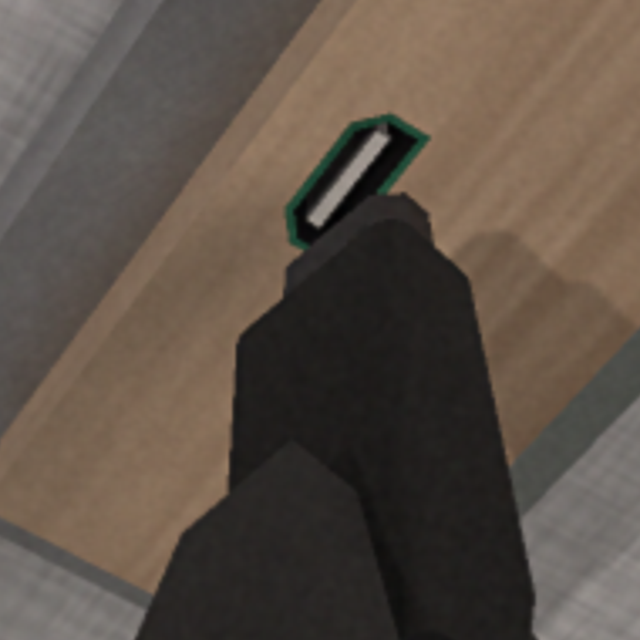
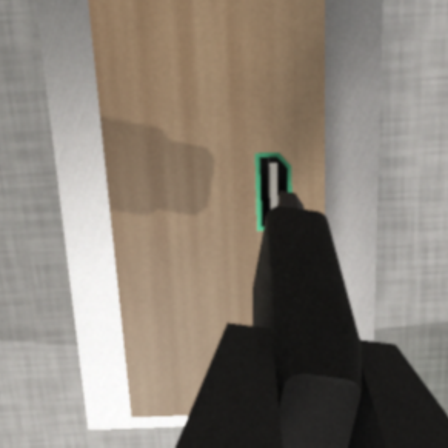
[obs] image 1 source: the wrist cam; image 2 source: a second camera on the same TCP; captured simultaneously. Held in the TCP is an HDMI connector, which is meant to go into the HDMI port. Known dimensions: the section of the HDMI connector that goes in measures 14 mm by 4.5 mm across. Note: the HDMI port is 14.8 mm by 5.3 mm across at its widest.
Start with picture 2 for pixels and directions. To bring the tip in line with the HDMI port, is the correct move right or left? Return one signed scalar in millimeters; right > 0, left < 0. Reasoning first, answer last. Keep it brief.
Tip at (285, 228), HDMI port at (274, 192)
Gap along the axis ≈ 12.4 mm
Pushed straight in, it lands at (281, 196)
Its miss has a component of 6.4 px right
Scale that way ≈ 5.22 px/mm
Offset = 6.4 / 5.22 = 1.2 mm
So: -1.2
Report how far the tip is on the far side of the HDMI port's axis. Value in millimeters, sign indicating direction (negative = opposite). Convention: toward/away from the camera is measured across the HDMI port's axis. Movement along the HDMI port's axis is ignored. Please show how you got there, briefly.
Picture 2: tip at (285, 228), HDMI port at (274, 192)
Picture 1: tip at (347, 246), HDMI port at (347, 184)
Let g be the gap along the axis, d the offset away from picture 2's camera, and s the offset to the right in picture 2
s ≈ 1.2 mm
In picture 2 it looks 6.4 mm out along the axis: 0.44 g + 0.9 d - 0.01 s = 6.4
In picture 1 it looks 5.0 mm out along the axis: 0.51 g - 0.72 d - 0.47 s = 5.0
Solving: g = 12.4 mm, d = 1.1 mm
So: 1.1
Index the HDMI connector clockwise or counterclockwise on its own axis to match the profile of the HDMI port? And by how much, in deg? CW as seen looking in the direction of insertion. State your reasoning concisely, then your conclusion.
Across its tip, its midline runs from (272, 226) to (298, 230)
Matched to the HDMI port, that would run from (272, 229) to (298, 228)
So it's rolled about 11° clockwise
So: counterclockwise, 11°
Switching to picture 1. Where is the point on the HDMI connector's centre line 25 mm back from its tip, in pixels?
(361, 465)
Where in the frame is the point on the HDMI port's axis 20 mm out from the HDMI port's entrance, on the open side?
(358, 317)
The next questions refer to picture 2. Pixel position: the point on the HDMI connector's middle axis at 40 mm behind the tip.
(308, 404)
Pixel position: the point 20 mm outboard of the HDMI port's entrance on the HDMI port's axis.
(280, 247)
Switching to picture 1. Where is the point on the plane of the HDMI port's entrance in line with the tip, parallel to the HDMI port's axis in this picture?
(341, 170)
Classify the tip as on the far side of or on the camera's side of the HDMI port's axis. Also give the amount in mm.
camera's side, 1.5 mm
